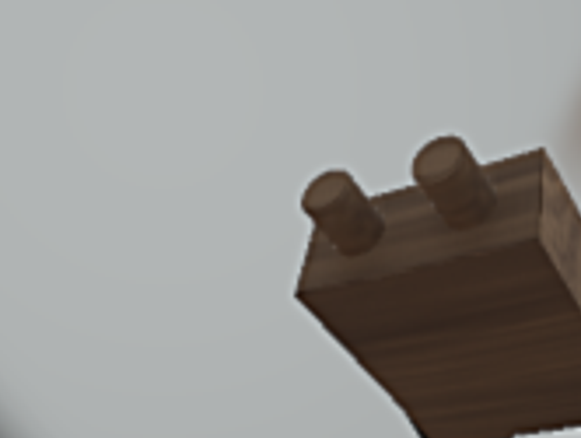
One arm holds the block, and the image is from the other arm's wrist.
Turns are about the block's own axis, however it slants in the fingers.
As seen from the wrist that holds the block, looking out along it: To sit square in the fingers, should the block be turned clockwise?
No
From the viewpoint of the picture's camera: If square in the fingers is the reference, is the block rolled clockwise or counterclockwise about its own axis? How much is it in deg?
Counterclockwise, 14.3°
